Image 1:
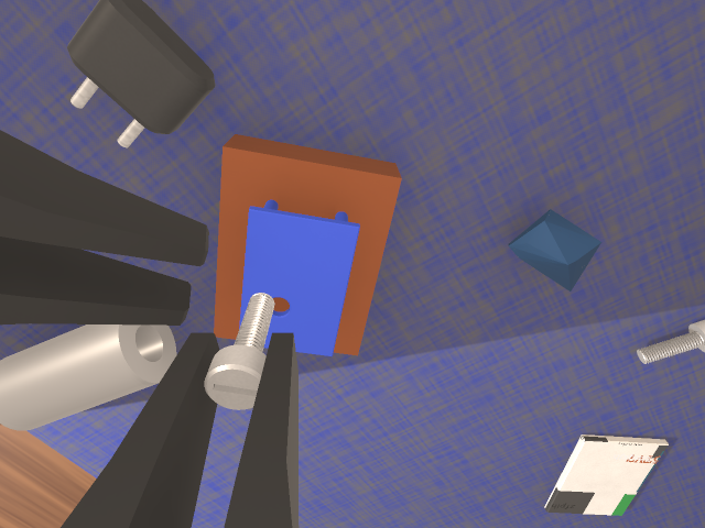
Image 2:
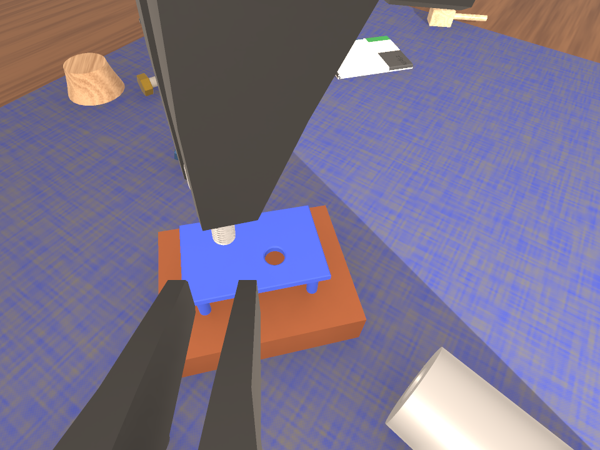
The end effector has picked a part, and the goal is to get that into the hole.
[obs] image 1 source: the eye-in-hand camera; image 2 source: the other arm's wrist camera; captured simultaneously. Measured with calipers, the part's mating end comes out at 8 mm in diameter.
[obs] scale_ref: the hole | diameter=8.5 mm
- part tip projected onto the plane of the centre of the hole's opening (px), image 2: (232, 271)

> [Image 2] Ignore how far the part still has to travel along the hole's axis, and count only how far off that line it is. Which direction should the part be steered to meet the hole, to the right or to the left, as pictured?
It should be steered to the right.

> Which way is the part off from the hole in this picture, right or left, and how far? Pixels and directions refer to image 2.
Left, 17.8 mm
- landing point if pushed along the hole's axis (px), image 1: (273, 264)
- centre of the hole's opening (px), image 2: (274, 255)
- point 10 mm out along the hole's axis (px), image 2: (274, 241)

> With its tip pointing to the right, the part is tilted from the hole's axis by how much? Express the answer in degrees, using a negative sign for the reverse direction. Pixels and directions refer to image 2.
-2.3
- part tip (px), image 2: (224, 236)

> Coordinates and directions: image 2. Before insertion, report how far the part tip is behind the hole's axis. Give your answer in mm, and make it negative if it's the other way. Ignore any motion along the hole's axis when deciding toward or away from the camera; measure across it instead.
-4.7

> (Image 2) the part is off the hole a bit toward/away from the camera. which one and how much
toward, 4.7 mm
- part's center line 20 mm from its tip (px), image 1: (249, 345)
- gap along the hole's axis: 24.4 mm
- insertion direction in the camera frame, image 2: [-0.04, 0.61, 0.79]
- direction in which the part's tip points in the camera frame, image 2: [-0.08, 0.60, 0.80]
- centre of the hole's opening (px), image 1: (278, 307)
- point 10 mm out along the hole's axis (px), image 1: (275, 323)

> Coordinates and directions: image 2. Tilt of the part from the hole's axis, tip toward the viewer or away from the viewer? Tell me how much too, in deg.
away, 0.8 degrees
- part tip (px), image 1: (262, 302)
